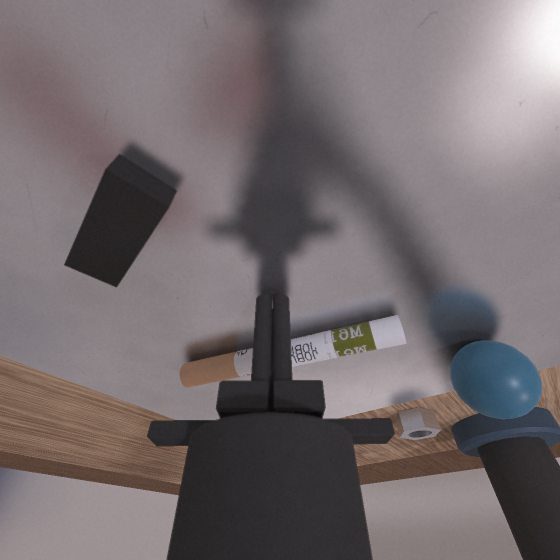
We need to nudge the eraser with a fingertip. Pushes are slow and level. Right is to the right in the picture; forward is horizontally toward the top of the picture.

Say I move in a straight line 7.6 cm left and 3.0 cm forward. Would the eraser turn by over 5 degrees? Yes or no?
Yes

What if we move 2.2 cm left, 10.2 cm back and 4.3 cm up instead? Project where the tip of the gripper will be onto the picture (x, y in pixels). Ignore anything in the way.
(241, 454)
